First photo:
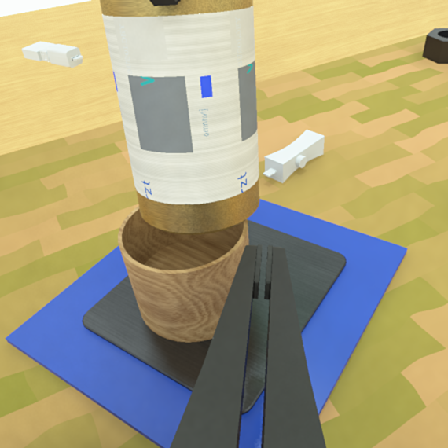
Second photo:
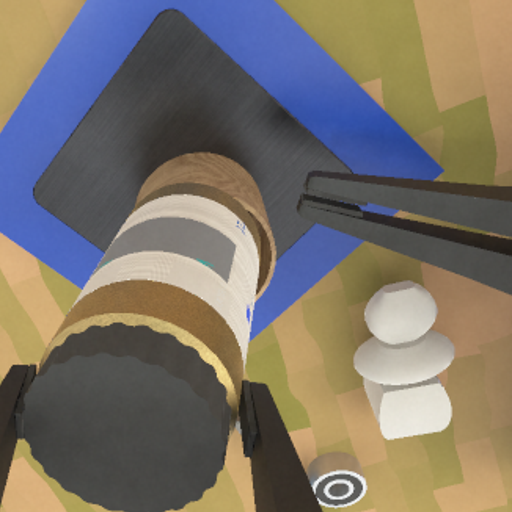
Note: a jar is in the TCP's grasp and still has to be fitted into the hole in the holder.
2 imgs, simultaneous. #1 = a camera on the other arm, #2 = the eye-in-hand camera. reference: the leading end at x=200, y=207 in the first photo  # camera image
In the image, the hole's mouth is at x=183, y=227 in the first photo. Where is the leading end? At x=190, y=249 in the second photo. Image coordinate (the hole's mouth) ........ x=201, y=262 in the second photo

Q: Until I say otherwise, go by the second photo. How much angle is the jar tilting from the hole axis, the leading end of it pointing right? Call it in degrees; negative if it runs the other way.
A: +10
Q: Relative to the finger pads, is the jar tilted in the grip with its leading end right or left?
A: Right
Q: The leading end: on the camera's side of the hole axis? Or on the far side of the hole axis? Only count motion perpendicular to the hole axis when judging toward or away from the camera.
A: Camera's side
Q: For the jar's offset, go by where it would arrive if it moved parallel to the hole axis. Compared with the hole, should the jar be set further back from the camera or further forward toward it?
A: Further back
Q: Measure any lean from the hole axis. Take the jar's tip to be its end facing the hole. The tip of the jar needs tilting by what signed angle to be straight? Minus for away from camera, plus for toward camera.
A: +2°
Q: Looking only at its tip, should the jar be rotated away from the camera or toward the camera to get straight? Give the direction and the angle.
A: Toward the camera, 2°
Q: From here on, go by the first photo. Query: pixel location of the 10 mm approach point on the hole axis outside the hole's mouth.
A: x=179, y=207
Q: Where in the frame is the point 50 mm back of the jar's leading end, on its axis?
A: x=186, y=78
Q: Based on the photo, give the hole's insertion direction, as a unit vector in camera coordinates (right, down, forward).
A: [0.05, 0.75, 0.66]
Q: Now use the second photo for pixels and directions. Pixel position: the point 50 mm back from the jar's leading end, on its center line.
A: x=163, y=322
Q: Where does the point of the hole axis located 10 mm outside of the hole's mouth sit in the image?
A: x=202, y=275
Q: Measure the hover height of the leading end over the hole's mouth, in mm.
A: 5.7 mm
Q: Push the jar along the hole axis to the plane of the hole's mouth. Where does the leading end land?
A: x=190, y=241
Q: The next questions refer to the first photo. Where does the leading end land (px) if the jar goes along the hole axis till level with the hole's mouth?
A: x=202, y=218
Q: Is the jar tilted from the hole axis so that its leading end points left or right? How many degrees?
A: Left, 2°
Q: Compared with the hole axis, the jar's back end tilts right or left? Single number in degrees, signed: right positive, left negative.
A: +2
